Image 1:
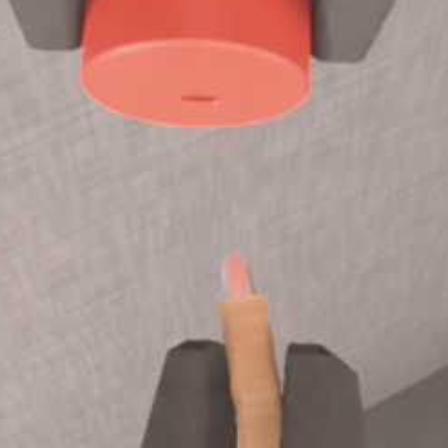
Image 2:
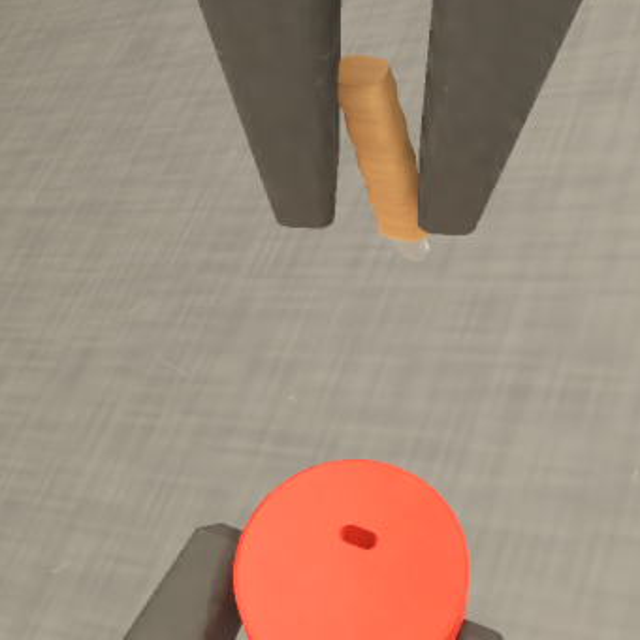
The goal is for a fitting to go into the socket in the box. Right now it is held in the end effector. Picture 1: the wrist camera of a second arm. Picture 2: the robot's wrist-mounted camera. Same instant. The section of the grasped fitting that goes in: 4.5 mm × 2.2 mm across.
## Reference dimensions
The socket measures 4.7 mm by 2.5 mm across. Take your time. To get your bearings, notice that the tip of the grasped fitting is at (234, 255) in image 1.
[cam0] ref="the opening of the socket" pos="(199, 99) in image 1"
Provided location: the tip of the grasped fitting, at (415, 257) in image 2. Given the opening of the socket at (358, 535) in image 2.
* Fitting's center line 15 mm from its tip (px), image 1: (251, 357)
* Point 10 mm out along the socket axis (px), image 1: (196, 175)
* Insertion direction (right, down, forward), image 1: [0.03, -0.91, 0.42]
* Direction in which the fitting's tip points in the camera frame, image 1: [-0.16, -0.89, 0.42]
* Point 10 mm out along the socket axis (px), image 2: (355, 500)
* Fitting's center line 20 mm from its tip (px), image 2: (385, 155)
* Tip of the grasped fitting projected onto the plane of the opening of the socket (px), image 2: (415, 305)
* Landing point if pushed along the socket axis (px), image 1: (236, 180)

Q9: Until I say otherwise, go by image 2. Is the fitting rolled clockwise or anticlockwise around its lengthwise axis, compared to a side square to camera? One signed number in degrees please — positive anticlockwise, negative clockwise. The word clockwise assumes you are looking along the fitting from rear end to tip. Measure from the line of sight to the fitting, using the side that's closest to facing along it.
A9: -36

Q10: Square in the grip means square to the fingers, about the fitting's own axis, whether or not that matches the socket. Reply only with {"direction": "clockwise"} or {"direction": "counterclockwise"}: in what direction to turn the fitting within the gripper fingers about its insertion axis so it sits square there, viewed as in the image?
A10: {"direction": "counterclockwise"}

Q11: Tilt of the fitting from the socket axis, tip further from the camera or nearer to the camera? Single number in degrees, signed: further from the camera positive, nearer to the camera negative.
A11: -4

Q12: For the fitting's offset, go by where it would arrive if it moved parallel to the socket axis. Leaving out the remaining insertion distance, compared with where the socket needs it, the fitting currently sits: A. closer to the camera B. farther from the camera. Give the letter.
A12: B

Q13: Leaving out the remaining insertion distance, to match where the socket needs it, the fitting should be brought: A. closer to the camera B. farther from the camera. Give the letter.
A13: A

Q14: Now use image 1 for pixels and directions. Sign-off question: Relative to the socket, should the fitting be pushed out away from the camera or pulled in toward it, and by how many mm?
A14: In toward the camera, 34 mm

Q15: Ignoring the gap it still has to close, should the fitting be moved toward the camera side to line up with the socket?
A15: Yes
